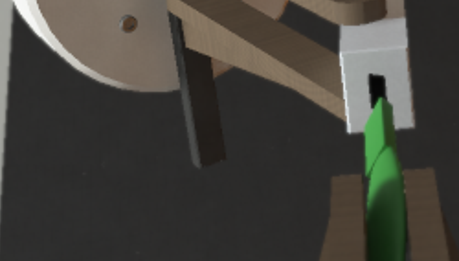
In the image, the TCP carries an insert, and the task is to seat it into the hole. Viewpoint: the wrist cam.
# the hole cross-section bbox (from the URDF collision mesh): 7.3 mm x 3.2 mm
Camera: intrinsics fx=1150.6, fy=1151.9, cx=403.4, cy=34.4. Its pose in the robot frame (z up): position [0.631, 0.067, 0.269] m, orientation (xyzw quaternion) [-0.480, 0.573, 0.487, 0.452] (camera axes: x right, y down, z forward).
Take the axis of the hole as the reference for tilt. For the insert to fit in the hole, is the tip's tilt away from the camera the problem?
No
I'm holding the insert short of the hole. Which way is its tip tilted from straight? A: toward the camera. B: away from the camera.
A
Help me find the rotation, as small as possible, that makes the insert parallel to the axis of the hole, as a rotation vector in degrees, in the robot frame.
[-1, 1, 3]
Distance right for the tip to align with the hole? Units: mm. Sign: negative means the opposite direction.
-0.2
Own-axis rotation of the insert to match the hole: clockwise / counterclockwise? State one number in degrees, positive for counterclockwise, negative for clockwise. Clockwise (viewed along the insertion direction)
31
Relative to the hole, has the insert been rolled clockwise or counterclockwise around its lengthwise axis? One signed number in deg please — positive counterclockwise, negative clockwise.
-31
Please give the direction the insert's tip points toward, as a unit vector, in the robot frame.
[0.45, 0.89, -0.11]
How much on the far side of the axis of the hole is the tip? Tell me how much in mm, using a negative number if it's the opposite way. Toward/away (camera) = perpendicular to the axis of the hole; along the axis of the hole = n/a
1.4
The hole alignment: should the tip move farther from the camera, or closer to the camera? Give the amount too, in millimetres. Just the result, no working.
1.4 mm closer
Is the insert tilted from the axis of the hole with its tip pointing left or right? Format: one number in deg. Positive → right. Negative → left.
-1
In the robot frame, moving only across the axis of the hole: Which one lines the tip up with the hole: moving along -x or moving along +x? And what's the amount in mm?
1.3 mm +x
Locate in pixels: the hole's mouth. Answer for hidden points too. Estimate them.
(377, 91)
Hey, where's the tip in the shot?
(379, 114)
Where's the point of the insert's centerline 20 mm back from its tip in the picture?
(383, 170)
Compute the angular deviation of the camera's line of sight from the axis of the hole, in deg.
23
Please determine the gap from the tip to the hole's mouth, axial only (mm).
7.4
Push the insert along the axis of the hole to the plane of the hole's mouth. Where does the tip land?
(378, 98)
